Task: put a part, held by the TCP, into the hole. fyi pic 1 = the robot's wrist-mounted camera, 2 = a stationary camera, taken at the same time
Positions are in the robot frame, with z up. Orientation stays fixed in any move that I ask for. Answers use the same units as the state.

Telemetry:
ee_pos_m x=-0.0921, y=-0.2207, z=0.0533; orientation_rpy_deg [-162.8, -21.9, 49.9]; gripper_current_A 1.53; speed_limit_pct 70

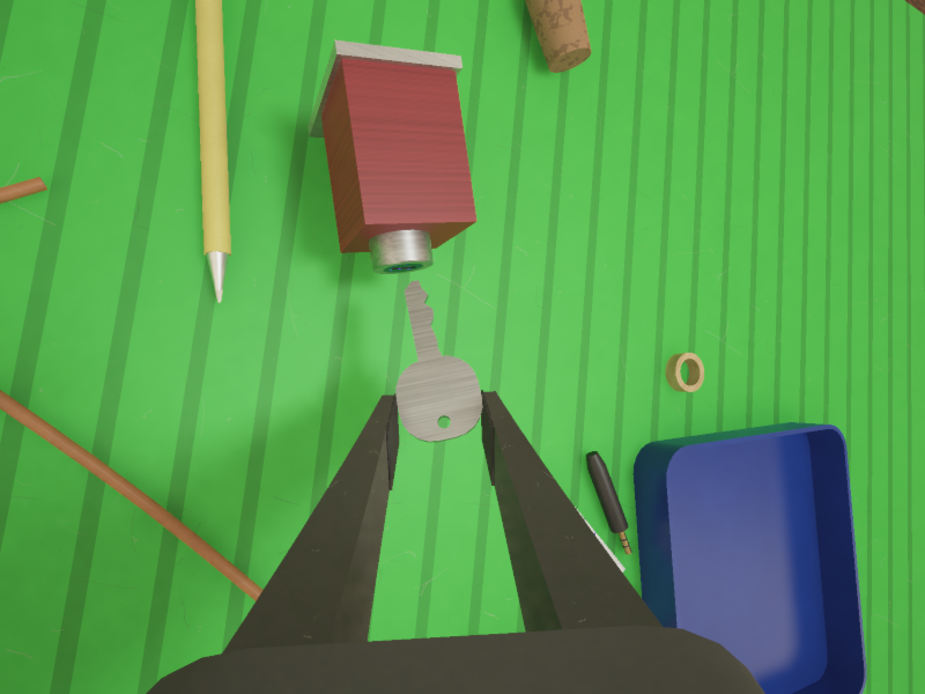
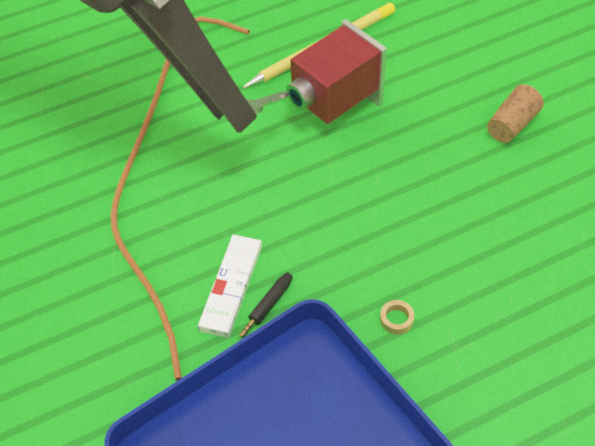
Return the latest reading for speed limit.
70%
